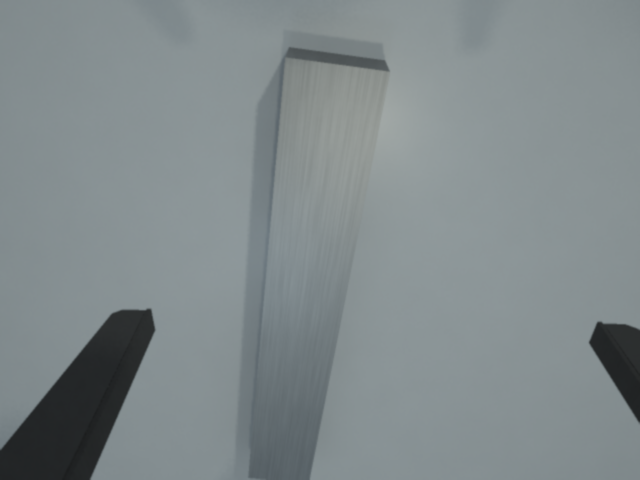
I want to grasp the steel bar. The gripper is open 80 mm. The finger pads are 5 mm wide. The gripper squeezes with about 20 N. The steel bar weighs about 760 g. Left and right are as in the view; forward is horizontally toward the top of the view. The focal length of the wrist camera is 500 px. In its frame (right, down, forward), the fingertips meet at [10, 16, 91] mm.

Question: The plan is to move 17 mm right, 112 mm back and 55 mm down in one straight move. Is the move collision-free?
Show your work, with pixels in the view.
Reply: Path of the gripper's tip: [372, 325] to [389, 450]
Height above the table: 97 mm to 42 mm
Nothing is in the way.
Answer: Yes
